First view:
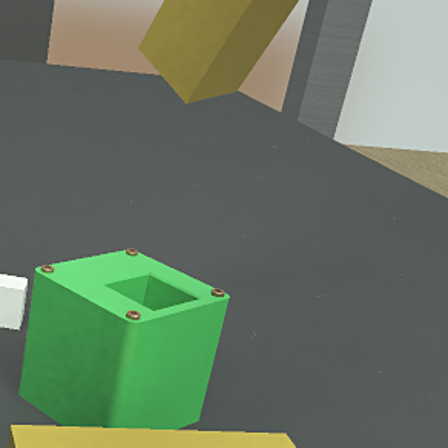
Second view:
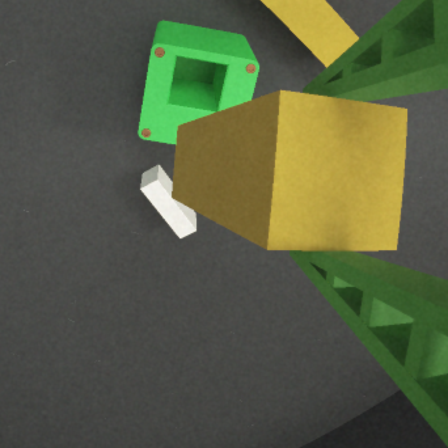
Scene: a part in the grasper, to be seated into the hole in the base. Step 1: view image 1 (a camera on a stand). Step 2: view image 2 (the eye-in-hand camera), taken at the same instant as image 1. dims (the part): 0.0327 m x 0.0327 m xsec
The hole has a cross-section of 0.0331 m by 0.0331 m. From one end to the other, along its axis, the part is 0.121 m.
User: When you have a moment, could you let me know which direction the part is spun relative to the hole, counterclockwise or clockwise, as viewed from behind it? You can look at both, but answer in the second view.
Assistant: Counterclockwise
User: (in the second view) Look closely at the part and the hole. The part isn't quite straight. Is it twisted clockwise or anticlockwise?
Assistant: anticlockwise
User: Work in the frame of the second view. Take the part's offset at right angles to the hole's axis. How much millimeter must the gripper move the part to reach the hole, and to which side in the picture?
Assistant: 3 mm to the left
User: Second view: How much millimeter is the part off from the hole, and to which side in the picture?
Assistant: 3 mm to the right
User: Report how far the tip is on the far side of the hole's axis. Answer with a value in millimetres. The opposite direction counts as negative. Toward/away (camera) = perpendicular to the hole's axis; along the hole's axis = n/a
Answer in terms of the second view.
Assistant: 2
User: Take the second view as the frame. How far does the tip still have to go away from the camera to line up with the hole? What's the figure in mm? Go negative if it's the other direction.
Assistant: -2
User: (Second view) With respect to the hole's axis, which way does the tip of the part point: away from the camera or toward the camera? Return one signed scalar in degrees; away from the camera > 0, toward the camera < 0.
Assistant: 27
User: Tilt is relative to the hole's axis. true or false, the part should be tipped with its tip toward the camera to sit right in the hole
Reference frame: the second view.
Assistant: true
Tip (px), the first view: (187, 70)
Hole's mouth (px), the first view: (151, 290)
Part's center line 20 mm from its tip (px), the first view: (212, 30)
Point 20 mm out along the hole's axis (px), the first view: (159, 250)
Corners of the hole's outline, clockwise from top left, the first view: (101, 283), (149, 272), (200, 297), (153, 309)
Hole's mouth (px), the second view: (197, 85)
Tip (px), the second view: (209, 164)
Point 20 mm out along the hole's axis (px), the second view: (198, 96)
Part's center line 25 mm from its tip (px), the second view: (224, 165)
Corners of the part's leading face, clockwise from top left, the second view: (177, 125), (246, 132), (240, 202), (171, 197)
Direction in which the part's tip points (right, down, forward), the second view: [-0.18, 0.03, 0.98]
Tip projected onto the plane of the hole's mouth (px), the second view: (201, 88)
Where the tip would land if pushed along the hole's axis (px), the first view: (144, 290)
